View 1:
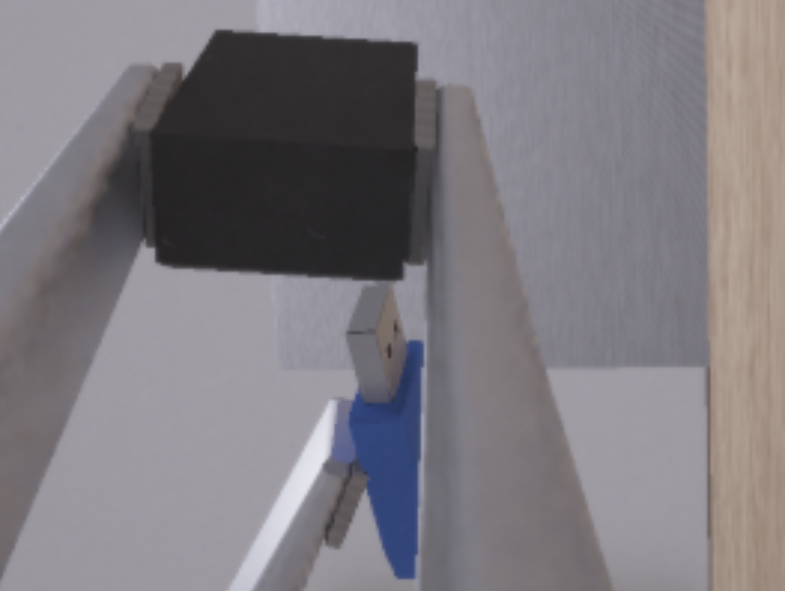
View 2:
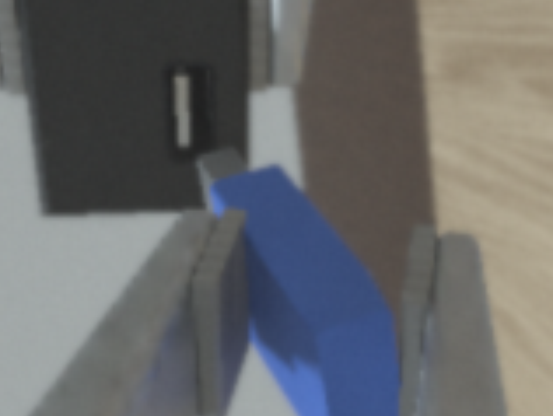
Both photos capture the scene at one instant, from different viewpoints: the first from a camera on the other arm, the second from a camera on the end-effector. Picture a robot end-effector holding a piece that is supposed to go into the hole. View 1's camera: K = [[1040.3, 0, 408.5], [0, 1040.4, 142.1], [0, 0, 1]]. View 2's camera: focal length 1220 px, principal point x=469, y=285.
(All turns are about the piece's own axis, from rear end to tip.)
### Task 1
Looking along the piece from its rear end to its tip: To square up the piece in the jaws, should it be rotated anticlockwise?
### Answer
no
